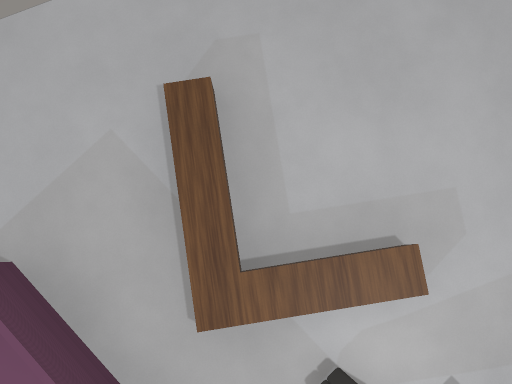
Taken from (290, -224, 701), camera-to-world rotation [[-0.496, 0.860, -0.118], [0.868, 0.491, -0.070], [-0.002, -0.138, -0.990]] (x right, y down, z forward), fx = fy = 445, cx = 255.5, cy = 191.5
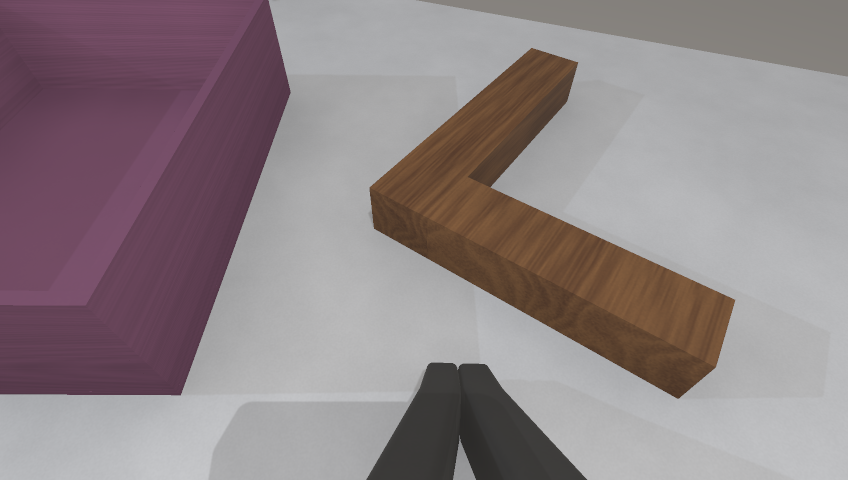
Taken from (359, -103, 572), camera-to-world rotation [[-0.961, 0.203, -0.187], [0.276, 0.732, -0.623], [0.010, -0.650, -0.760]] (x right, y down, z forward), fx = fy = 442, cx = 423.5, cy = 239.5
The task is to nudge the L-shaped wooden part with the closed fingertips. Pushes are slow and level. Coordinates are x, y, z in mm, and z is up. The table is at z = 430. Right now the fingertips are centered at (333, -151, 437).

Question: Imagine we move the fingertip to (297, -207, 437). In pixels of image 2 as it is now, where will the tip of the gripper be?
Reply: (496, 235)

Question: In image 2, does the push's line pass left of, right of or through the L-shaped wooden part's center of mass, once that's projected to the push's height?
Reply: Through it

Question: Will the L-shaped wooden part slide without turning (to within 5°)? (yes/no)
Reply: yes
